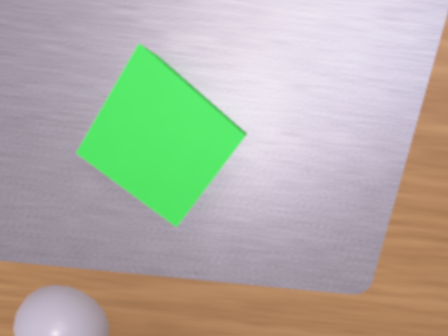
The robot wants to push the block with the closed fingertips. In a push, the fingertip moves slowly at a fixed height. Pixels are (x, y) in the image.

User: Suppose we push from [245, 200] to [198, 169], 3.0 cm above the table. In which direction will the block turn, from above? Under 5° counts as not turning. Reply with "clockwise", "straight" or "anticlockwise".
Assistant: straight
